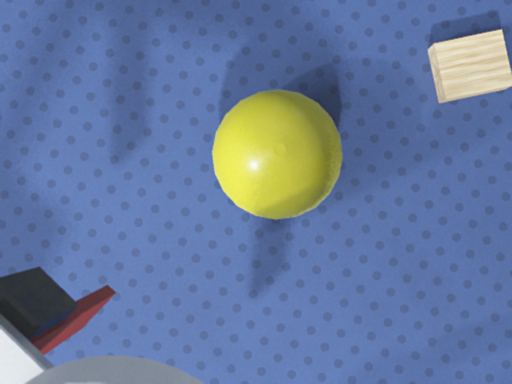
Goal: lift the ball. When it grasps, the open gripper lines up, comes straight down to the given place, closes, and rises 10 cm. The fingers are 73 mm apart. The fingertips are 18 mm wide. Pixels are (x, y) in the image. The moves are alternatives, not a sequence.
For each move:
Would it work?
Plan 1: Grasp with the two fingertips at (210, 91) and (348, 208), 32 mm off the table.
Yes.
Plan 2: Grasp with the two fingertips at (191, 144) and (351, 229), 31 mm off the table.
Yes.
